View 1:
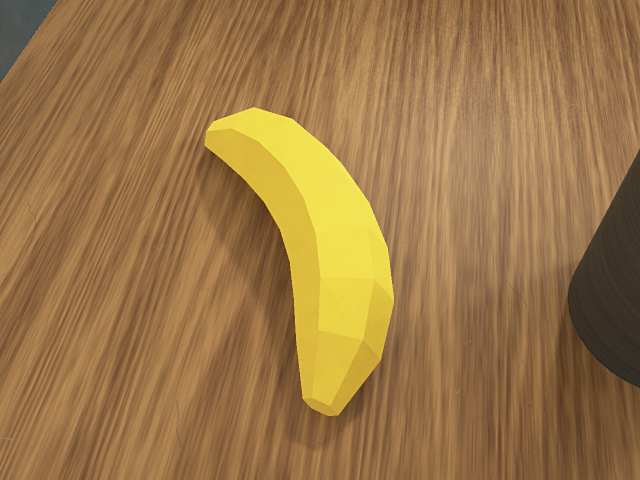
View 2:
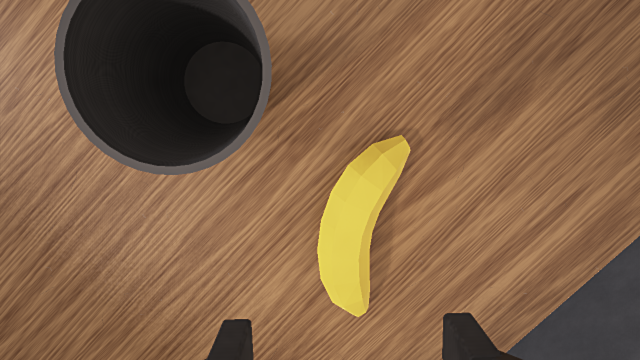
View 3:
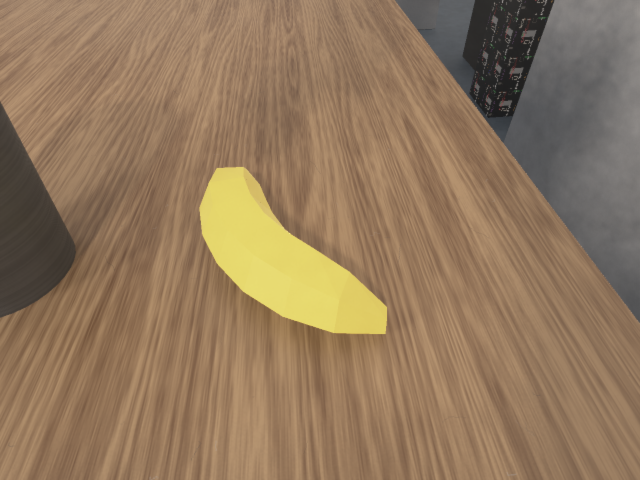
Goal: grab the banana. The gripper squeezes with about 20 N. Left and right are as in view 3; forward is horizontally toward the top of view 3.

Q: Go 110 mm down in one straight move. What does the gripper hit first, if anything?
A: Nothing
